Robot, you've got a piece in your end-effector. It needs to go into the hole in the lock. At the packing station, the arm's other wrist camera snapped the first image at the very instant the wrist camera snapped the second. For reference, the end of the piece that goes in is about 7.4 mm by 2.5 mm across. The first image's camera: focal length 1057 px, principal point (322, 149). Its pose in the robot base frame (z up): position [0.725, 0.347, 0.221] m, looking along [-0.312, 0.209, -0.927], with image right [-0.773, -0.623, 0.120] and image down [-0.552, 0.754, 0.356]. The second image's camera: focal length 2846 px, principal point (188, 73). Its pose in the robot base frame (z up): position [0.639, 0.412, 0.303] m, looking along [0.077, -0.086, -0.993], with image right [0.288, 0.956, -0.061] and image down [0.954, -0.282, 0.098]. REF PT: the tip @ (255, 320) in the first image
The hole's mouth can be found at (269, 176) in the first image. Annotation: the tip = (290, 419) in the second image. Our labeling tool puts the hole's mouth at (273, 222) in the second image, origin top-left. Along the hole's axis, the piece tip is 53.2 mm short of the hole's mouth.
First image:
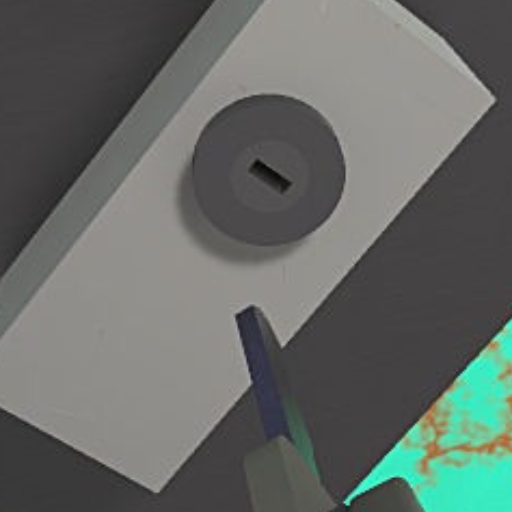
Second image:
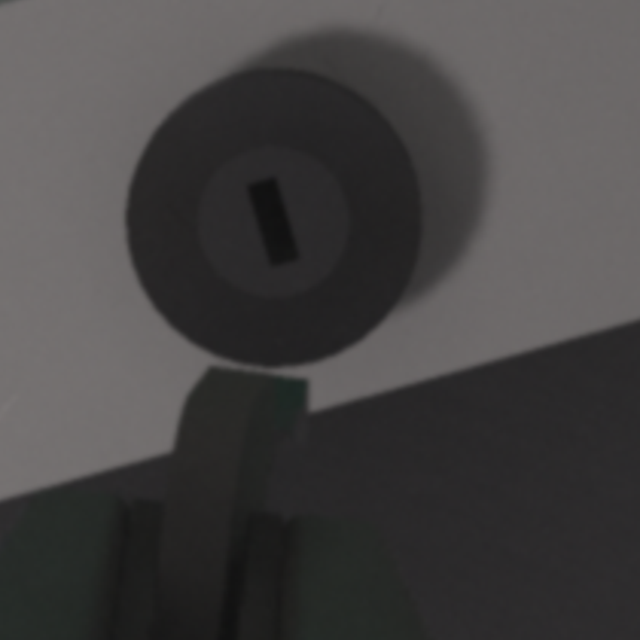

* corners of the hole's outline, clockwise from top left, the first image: (257, 158), (292, 183), (282, 195), (247, 170)
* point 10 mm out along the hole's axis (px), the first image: (274, 200)
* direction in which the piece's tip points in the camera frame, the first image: [-0.20, -0.34, 0.92]
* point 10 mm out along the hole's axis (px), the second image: (269, 239)
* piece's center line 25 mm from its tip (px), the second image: (250, 493)
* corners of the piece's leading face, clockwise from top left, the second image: (274, 401), (309, 405), (306, 437), (271, 432)
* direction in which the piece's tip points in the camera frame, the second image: [0.13, -0.06, 0.99]
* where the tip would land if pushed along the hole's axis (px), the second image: (305, 287)
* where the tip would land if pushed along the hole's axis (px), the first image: (236, 161)
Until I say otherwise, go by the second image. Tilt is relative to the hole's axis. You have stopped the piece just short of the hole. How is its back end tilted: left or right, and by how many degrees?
Left, 4°
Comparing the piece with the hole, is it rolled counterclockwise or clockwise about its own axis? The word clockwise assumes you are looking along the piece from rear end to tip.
clockwise
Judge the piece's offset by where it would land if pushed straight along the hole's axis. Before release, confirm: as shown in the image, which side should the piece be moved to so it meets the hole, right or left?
Left
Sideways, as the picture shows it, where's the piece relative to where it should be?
Too far right
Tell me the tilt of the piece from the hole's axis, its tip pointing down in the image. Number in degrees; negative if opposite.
+2
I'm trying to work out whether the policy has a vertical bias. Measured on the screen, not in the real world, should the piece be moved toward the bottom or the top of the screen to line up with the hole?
Top
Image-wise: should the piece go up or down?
Up
